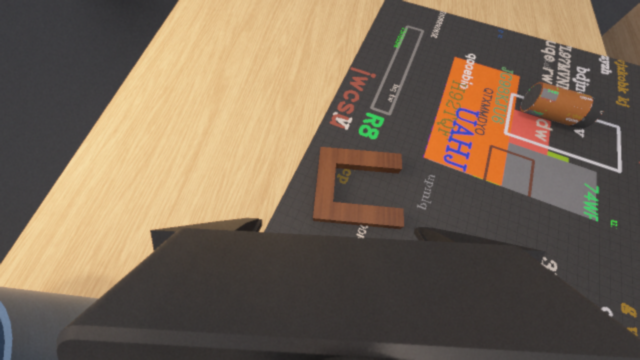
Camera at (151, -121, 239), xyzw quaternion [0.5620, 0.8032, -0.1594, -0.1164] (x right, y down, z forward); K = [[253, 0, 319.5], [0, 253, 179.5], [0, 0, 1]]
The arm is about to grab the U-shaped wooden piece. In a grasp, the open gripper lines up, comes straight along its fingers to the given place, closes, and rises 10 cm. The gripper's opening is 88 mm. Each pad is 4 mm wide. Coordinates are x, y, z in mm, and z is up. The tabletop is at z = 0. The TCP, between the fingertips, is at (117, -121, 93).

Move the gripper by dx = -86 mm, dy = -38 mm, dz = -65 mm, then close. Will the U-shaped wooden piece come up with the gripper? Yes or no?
No

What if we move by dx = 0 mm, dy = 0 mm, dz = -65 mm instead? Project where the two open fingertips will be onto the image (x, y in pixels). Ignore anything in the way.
(278, 240) and (385, 246)

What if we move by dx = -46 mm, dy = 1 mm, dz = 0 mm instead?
(294, 157) and (430, 164)

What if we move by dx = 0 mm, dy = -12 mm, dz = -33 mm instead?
(257, 227) and (381, 233)

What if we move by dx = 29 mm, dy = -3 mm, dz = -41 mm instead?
(252, 273) and (379, 280)
